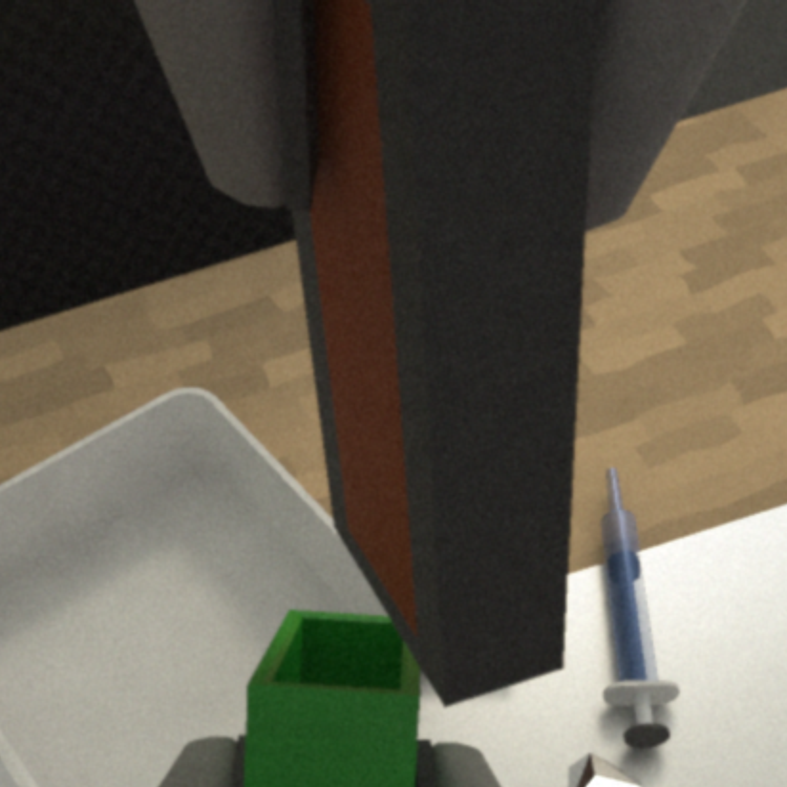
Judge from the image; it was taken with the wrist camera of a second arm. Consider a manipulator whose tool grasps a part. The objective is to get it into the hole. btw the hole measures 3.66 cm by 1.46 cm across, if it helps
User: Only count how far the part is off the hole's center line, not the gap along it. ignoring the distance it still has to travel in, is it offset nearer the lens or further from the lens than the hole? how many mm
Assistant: nearer the lens, 8.6 mm

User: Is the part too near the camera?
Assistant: Yes

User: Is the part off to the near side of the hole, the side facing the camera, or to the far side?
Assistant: near

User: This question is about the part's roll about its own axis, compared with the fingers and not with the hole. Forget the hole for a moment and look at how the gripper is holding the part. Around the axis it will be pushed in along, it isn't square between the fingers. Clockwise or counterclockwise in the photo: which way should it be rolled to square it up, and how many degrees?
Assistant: clockwise, 24 degrees

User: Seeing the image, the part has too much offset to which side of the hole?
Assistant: The right

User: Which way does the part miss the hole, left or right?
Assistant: right

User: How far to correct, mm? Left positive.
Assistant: 11.0 mm

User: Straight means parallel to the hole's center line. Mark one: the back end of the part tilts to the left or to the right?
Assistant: left

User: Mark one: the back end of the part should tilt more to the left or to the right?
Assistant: right

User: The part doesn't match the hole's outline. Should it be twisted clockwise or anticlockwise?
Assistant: clockwise

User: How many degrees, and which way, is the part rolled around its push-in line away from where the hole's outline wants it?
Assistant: 22° counterclockwise.

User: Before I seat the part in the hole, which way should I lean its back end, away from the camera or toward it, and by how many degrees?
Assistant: Away from the camera, by 28 degrees.
